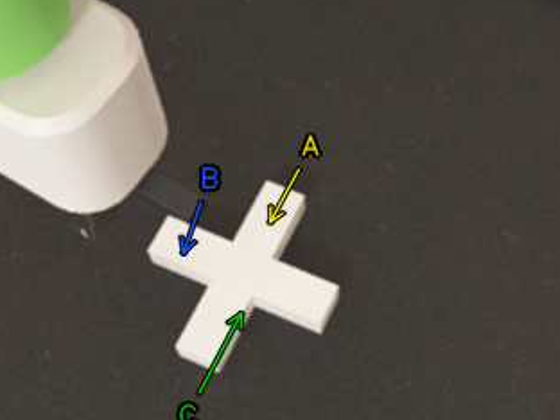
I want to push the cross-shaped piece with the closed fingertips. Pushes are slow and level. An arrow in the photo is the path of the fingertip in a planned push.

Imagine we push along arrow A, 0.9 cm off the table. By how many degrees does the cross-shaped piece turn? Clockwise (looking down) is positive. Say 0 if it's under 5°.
0
